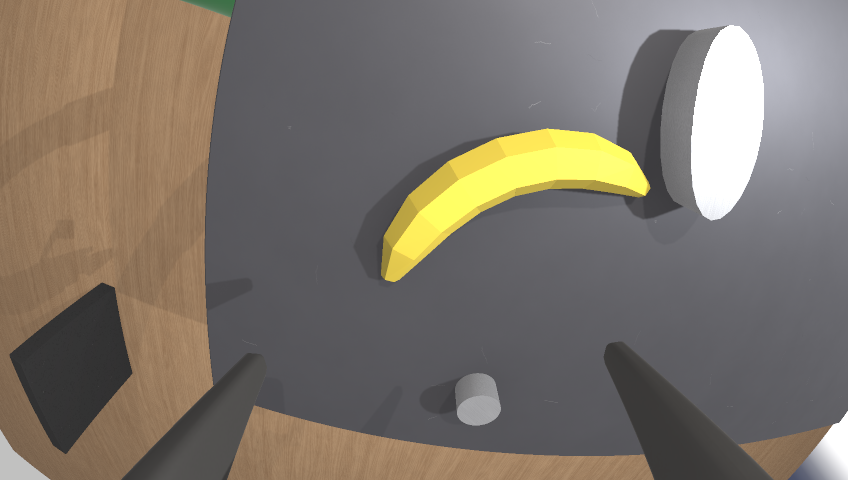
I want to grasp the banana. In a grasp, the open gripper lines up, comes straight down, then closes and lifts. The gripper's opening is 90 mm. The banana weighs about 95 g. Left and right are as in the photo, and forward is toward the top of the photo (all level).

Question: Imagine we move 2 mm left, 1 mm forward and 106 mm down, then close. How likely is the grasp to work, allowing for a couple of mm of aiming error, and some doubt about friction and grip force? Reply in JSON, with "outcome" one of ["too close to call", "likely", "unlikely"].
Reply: {"outcome": "unlikely"}

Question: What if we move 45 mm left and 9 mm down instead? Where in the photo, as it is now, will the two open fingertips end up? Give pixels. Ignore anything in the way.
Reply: [158, 329] and [436, 338]

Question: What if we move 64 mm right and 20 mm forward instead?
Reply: [520, 302] and [779, 276]

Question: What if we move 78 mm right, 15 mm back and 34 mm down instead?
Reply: [526, 338] and [719, 314]

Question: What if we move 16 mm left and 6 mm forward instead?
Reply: [208, 338] and [551, 336]

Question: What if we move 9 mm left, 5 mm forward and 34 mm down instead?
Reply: [274, 286] and [544, 279]

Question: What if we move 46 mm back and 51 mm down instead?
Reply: [328, 372] and [535, 366]

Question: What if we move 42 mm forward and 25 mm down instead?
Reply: [274, 183] and [594, 173]
